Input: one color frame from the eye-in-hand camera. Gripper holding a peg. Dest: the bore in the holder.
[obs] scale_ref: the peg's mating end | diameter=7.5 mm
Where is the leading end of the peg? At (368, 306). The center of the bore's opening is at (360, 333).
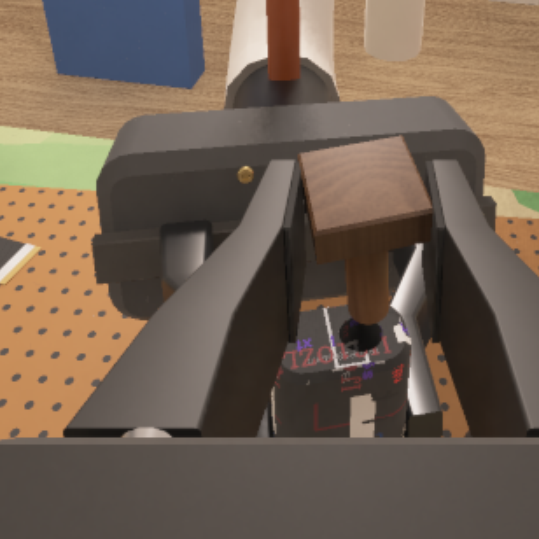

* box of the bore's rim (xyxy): [338, 315, 382, 351]
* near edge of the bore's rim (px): (359, 351)
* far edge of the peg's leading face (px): (369, 288)
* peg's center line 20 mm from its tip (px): (364, 227)
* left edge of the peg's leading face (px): (347, 305)
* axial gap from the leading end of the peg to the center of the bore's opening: 0.008 m
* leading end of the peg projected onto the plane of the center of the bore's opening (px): (367, 340)

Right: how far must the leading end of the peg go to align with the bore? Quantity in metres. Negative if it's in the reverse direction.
-0.001

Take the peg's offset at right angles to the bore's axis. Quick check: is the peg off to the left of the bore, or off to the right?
It's off to the right.

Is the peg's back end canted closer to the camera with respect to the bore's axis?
yes

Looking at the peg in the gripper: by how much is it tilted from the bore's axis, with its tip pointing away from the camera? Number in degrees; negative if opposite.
8

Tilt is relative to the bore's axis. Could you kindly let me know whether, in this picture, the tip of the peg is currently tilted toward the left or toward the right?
The tip is tilted toward the right.

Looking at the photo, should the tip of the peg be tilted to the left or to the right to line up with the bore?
To the left.

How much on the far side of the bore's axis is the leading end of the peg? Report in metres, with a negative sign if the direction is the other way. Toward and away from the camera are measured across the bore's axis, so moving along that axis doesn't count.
-0.002

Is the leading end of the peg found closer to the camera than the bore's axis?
yes
